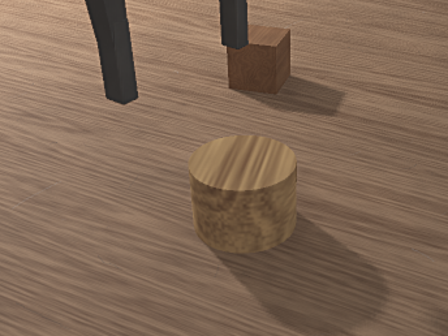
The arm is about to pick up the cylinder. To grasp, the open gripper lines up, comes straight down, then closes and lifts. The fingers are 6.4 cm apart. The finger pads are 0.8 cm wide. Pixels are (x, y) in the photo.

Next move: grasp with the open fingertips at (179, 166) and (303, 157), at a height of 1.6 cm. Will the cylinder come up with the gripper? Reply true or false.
false
